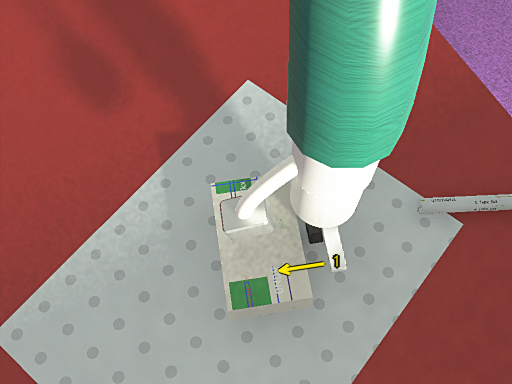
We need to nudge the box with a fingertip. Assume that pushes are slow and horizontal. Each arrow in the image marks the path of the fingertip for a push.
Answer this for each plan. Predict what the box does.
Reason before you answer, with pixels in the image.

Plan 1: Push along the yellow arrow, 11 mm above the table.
Center of mass: [259, 245]
Path: [323, 263] to [280, 270]
Looking along the push, its line passes 25 mm left of the center of mass.
Pushing on the left turns it clockwise.
Answer: It slides, and turns clockwise by about 15° (seen from above).
